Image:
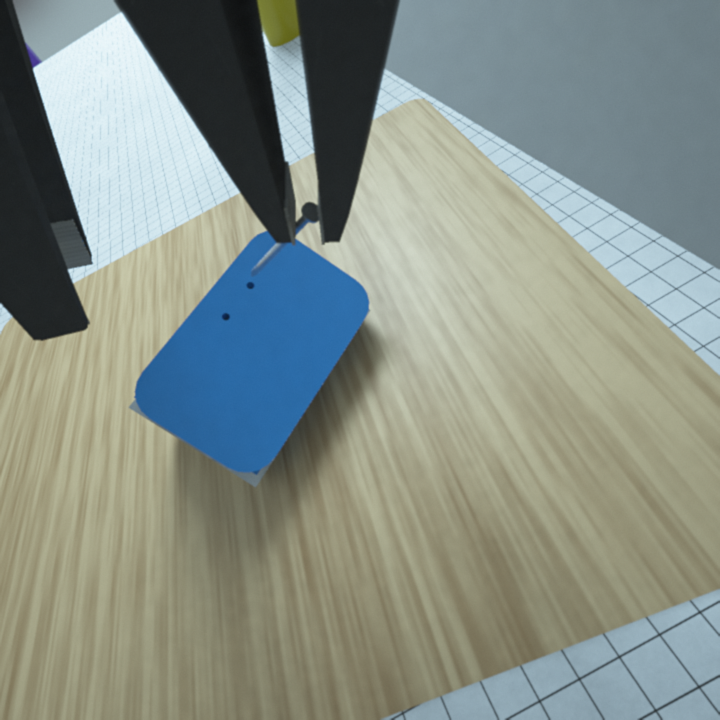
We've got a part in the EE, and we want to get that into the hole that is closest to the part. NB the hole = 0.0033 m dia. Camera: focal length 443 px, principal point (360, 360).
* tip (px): (251, 276)
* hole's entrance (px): (250, 285)
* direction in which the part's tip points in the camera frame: [-0.53, 0.19, 0.83]
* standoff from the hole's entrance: 9.7 mm
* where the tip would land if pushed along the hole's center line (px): (250, 285)
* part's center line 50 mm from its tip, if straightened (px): (254, 208)

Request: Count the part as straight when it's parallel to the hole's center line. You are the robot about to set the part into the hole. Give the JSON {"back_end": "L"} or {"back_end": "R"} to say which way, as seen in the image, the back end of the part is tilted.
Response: {"back_end": "R"}

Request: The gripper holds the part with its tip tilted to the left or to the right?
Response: The tip is tilted to the left.

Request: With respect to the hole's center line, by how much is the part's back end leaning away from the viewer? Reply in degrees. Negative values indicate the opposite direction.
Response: -2

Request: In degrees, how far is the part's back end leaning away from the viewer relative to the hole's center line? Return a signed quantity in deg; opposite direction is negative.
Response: -2

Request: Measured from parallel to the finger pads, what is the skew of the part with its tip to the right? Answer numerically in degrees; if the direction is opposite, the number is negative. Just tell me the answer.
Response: -31
